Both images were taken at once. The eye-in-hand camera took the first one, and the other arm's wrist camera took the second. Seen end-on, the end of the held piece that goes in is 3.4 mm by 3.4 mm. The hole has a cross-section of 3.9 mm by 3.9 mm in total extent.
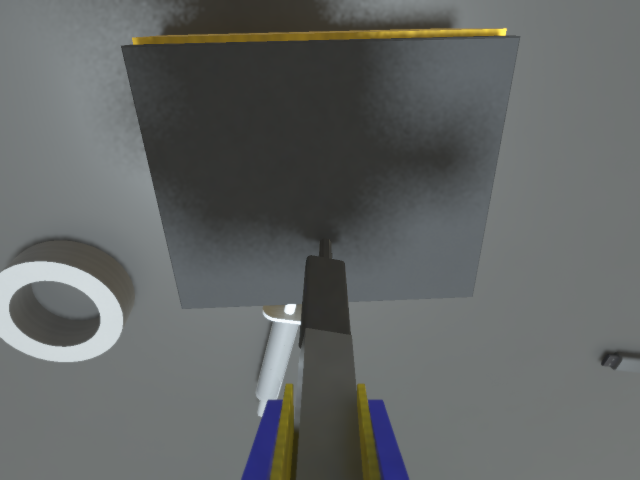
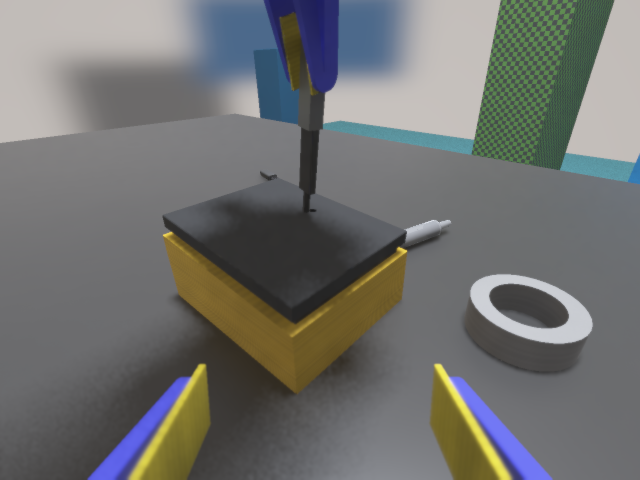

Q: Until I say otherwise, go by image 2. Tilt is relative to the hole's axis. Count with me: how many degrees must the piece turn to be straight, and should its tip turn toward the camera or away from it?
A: 1.7 degrees, toward the camera.
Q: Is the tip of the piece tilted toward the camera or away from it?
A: away
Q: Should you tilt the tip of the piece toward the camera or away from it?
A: toward
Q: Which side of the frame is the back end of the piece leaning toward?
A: Right
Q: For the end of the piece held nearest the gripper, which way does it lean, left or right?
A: right
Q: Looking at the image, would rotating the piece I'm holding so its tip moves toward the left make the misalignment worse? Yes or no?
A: Yes
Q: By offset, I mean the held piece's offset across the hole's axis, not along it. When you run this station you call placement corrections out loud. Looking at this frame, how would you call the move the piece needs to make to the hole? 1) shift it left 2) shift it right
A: 2
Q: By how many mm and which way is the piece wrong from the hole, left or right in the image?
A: 3.4 mm left
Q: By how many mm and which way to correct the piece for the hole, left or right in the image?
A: 3.4 mm right
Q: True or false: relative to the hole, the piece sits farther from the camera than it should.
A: False
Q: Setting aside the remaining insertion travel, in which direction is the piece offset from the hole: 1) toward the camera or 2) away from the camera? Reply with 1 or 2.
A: 1
